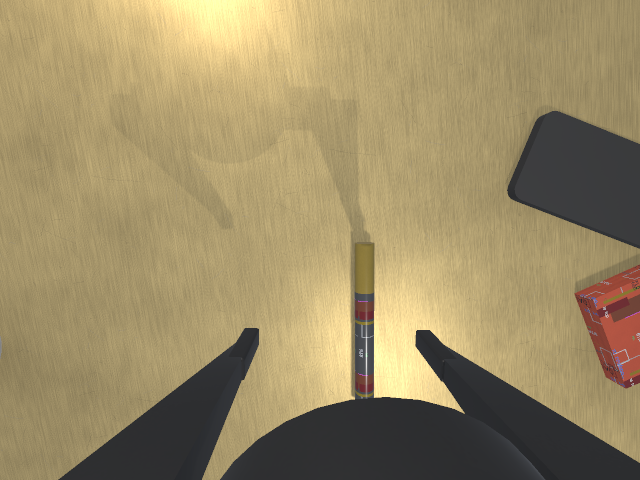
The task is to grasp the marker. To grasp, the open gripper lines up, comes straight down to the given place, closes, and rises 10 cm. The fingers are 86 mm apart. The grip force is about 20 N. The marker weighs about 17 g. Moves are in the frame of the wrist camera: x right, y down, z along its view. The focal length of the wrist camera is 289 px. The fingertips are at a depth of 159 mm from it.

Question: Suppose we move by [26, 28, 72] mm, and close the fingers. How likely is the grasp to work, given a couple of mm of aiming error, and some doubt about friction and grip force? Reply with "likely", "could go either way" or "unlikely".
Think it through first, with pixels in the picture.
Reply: Open fingertips: [310, 341] and [417, 342]
Their height above the table: 18 mm
Way in: clear.
Between the pads: nothing. They close 2 mm short of it.
Answer: unlikely
